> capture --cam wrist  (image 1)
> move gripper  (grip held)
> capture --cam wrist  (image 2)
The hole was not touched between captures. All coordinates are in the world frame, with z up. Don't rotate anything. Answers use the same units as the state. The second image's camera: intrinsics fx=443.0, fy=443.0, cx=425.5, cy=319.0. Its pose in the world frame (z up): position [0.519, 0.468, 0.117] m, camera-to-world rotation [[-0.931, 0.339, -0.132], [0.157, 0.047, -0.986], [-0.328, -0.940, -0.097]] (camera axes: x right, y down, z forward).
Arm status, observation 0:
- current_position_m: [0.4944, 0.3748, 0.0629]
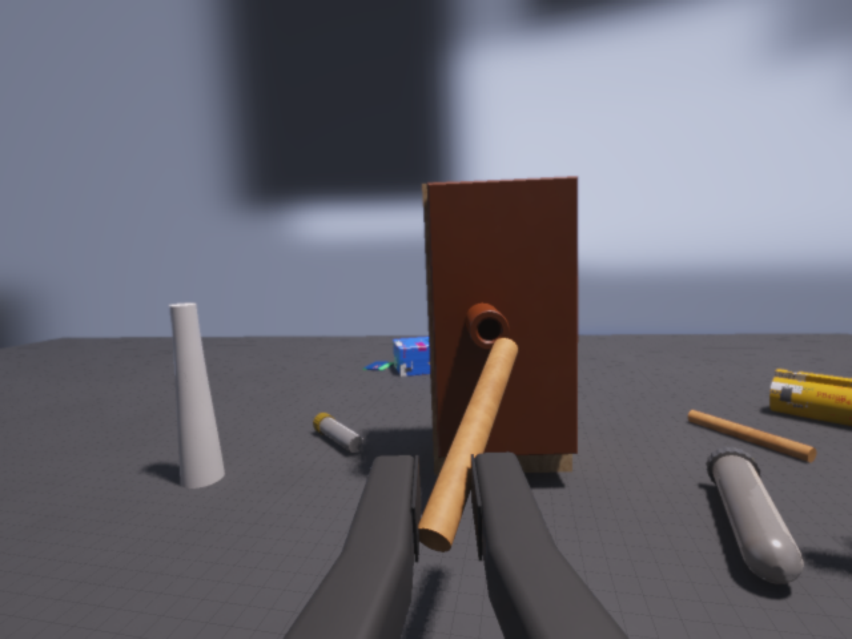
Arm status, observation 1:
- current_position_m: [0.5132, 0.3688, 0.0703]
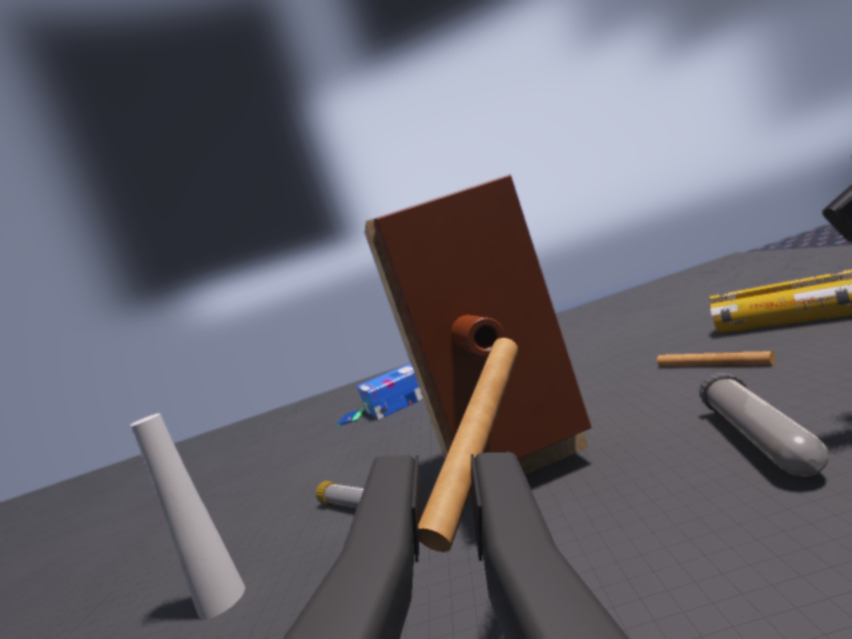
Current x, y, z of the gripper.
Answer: [0.5132, 0.3688, 0.0703]
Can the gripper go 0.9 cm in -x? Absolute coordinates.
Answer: [0.5042, 0.3688, 0.0703]
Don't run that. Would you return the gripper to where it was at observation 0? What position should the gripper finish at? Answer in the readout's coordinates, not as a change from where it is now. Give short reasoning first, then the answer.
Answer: Now at [0.5132, 0.3688, 0.0703]
Move by [-0.0188, 0.0060, -0.0074]
x: 0.5132 - 0.0188 = 0.4944
y: 0.3688 + 0.0060 = 0.3748
z: 0.0703 - 0.0074 = 0.0629
So: [0.4944, 0.3748, 0.0629]
